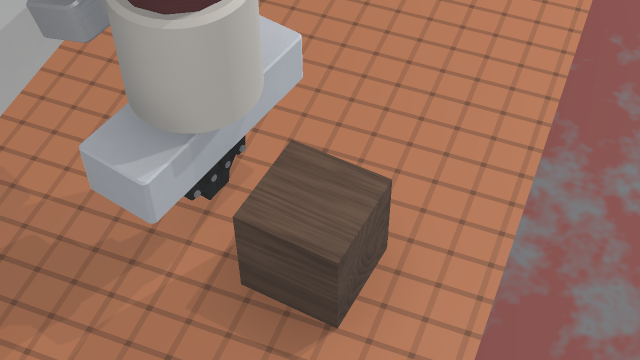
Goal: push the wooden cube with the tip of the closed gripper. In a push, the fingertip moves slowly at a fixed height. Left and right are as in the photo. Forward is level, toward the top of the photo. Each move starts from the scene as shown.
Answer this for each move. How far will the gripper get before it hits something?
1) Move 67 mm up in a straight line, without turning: All the way
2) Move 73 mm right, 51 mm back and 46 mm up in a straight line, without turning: About 37 mm
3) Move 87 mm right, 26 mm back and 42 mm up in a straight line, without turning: About 37 mm
